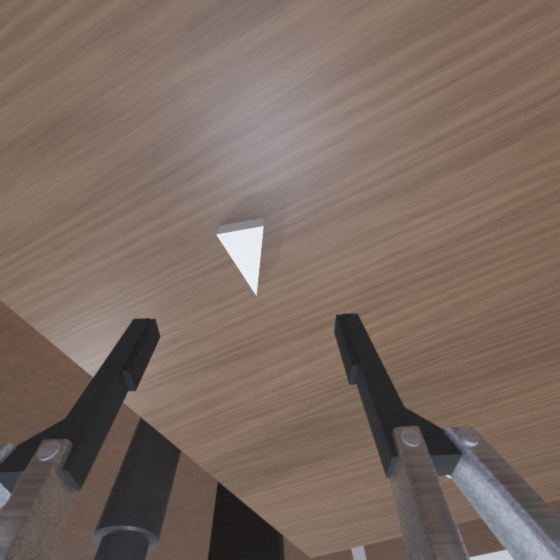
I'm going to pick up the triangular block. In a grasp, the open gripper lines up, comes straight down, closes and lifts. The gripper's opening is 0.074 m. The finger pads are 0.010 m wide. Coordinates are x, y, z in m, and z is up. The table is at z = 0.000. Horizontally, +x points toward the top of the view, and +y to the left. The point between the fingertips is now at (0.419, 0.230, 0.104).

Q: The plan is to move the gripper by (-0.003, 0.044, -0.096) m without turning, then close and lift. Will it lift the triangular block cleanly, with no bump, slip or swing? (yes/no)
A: no

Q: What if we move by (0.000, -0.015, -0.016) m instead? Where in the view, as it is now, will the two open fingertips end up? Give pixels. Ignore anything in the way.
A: (201, 304) and (359, 300)

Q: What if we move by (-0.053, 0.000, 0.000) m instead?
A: (180, 408) and (325, 404)

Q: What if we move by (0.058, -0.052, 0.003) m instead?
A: (283, 187) and (510, 185)

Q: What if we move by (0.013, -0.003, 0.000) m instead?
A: (160, 301) and (346, 297)

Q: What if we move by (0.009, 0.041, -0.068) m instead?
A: (121, 243) and (246, 241)

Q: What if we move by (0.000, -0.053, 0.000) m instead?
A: (285, 324) and (457, 320)

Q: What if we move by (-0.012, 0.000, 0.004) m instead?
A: (161, 354) and (334, 350)

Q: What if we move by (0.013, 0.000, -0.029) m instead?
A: (171, 267) and (325, 265)
